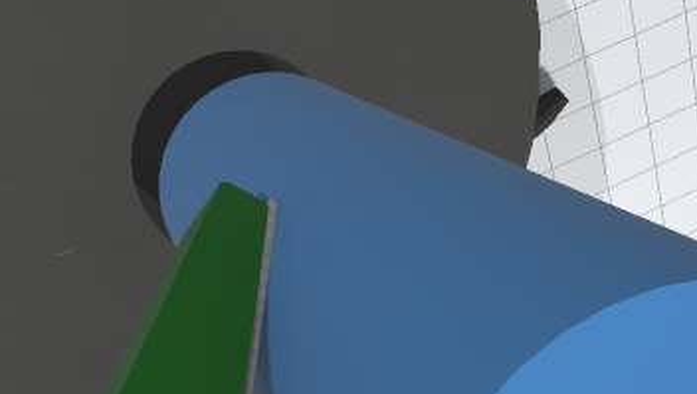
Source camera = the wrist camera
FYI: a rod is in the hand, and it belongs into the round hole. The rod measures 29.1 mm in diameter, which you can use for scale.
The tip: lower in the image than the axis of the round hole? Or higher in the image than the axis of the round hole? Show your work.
Tip at [273, 186], round hole at [240, 158]
Gap along the axis ≈ 16.6 mm
Pushed straight in, it lands at [253, 167]
Its miss has a component of 9.4 px toward the bottom of the picture
Scale that way ≈ 7.14 px/mm
Offset = 9.4 / 7.14 = 1.3 mm
Answer: lower
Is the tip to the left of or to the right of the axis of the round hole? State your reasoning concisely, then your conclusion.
Tip at [273, 186], round hole at [240, 158]
Gap along the axis ≈ 16.6 mm
Pushed straight in, it lands at [253, 167]
Its miss has a component of 12.4 px right
Scale that way ≈ 7.17 px/mm
Offset = 12.4 / 7.17 = 1.7 mm
Answer: right
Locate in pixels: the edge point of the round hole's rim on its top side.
[237, 50]
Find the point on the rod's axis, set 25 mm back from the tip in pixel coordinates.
[312, 221]
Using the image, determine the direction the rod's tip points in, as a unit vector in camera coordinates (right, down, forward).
[-0.26, -0.20, 0.94]
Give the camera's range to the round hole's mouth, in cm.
19.6 cm
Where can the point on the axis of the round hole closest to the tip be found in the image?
[260, 176]
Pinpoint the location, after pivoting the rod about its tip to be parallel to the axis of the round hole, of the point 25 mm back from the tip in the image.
[312, 221]
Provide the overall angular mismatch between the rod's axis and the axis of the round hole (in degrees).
0 degrees
